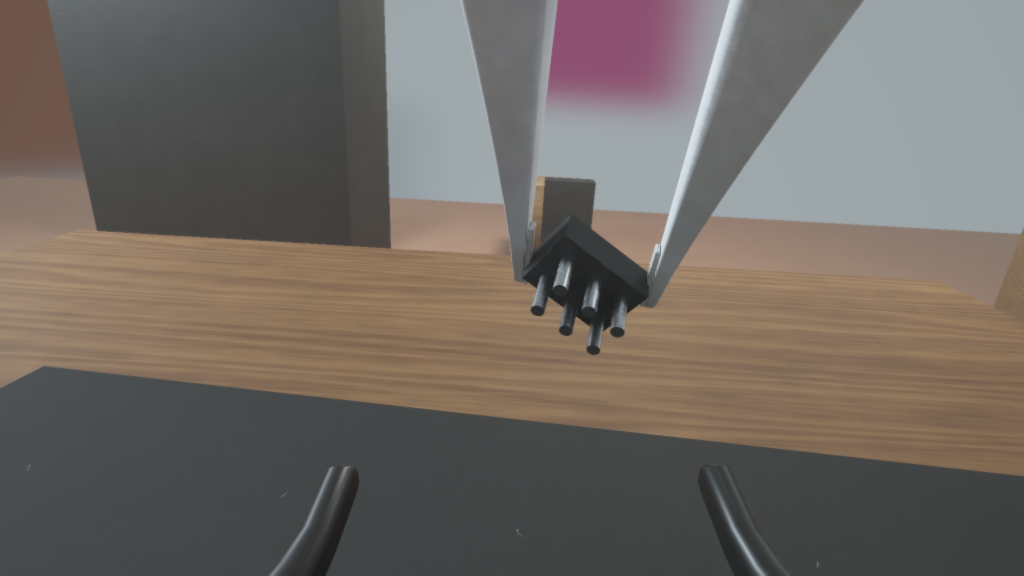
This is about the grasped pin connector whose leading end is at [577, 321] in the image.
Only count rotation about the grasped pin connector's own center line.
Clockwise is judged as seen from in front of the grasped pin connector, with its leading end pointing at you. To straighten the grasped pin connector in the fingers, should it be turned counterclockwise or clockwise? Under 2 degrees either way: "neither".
Counterclockwise

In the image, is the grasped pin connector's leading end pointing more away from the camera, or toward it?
Toward
